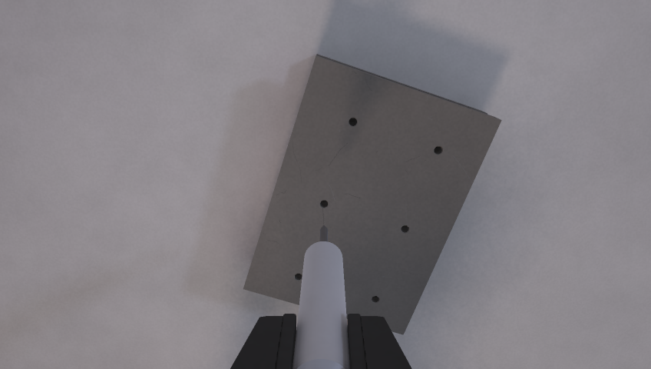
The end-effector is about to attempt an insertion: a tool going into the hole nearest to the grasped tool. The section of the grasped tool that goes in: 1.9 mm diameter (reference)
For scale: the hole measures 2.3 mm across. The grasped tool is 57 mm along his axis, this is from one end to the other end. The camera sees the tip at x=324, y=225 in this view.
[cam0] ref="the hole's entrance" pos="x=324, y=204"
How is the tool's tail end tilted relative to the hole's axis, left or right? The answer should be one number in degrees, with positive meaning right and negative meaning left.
-0.2
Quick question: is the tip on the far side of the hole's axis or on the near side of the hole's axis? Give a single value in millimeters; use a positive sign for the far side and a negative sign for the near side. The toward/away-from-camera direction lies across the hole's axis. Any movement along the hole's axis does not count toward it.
0.1
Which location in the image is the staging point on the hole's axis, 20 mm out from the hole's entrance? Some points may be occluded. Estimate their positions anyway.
x=323, y=232
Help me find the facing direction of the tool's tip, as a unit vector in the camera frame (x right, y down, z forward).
[0.00, -0.31, 0.95]
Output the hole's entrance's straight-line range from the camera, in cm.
12.9 cm
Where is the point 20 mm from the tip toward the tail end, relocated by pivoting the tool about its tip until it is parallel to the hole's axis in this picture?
x=323, y=263
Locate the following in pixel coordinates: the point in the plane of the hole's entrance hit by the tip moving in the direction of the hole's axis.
x=324, y=204
